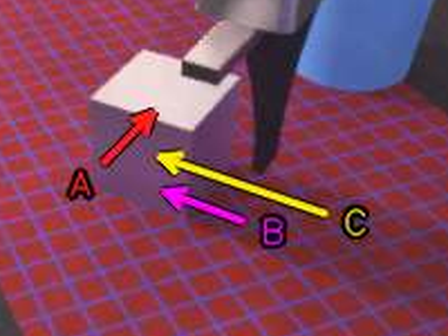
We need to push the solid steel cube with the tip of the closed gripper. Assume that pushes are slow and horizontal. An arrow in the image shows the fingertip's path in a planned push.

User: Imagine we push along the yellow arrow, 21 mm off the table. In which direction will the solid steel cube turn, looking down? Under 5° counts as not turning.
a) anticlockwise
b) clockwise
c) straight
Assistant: b
